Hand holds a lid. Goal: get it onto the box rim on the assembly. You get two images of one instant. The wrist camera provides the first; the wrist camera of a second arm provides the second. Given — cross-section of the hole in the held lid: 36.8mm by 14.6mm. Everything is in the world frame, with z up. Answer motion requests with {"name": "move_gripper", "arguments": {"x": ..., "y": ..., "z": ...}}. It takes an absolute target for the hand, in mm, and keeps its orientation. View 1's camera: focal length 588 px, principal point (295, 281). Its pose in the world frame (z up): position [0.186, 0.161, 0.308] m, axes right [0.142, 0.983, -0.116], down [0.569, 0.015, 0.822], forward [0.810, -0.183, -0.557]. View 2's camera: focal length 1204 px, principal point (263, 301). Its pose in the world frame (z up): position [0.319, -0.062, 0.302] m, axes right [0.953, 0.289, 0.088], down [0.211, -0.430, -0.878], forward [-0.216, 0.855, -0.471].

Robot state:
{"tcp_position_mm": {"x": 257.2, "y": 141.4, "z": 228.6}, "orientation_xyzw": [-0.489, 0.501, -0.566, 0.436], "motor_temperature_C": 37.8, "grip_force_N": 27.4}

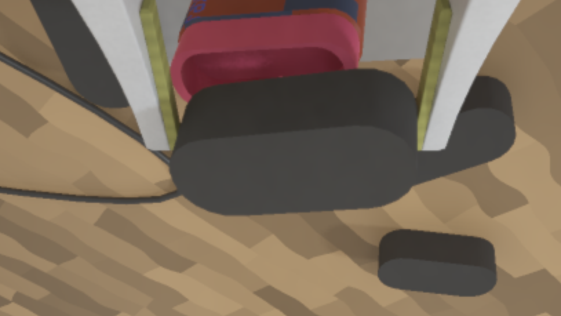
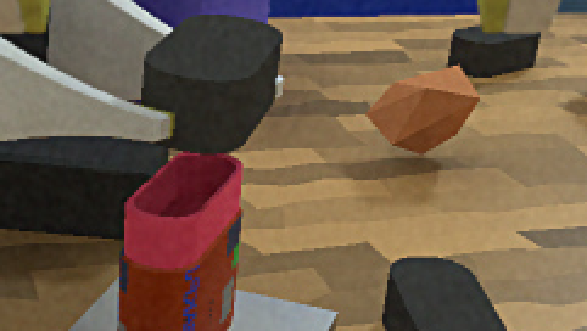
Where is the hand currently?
{"x": 257.2, "y": 141.4, "z": 228.6}
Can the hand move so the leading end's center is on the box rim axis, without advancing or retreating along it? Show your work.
Now at {"x": 257.2, "y": 141.4, "z": 228.6}
Move by {"x": -0.8, "y": -8.1, "z": 0.0}
x: 257.2 - 0.8 = 256.4
y: 141.4 - 8.1 = 133.3
z: 228.6 + 0.0 = 228.6
Answer: {"name": "move_gripper", "arguments": {"x": 256.4, "y": 133.3, "z": 228.6}}
